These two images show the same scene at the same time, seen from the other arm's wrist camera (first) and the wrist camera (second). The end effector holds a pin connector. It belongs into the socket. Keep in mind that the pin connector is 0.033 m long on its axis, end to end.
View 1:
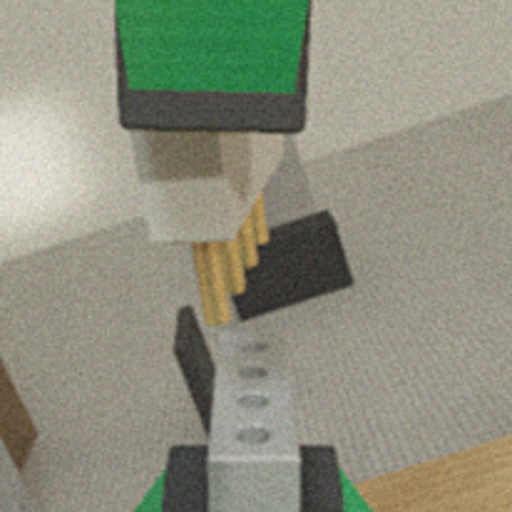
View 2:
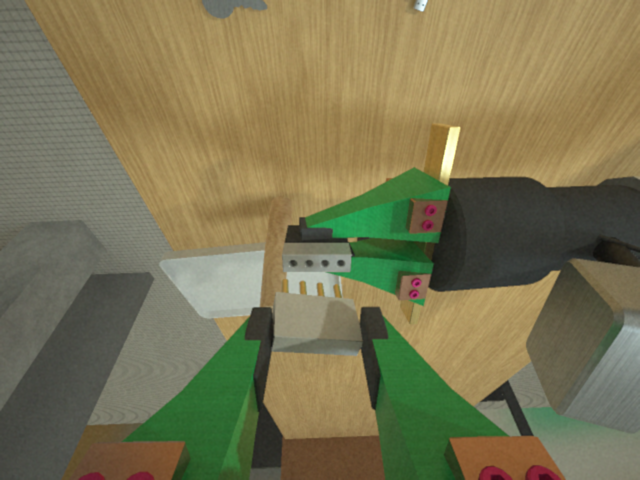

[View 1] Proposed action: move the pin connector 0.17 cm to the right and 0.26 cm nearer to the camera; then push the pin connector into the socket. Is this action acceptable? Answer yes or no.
No. Swing the pin connector's tail end 7° to the right and 5° further from the camera, pivoting on its leading end. Twist it 12° anticlockwise, as seen from its tail end. Then make that move, and push it straight in.
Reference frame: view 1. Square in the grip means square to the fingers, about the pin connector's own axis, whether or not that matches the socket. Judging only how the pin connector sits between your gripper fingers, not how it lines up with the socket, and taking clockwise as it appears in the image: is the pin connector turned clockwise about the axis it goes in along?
Yes
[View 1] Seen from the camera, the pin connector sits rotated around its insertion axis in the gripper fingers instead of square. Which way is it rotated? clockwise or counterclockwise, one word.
clockwise
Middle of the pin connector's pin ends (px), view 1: (240, 275)
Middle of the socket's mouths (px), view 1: (253, 383)
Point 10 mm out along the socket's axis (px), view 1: (253, 314)
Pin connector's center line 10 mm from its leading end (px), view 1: (230, 203)
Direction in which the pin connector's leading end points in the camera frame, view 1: [0.12, 0.91, 0.39]
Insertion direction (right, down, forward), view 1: [0.00, 0.95, 0.31]
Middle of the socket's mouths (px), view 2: (316, 263)
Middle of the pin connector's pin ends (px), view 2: (311, 283)
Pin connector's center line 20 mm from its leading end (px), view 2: (314, 318)
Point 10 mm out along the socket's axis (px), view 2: (316, 275)
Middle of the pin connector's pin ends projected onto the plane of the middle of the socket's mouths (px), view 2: (311, 266)
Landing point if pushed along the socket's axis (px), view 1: (240, 374)
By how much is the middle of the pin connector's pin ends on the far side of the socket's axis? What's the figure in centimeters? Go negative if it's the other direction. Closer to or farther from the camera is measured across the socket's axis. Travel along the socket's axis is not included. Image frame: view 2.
0.17
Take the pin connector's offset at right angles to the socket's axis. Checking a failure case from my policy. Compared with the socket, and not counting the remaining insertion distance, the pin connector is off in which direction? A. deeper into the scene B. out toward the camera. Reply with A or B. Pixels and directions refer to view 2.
A
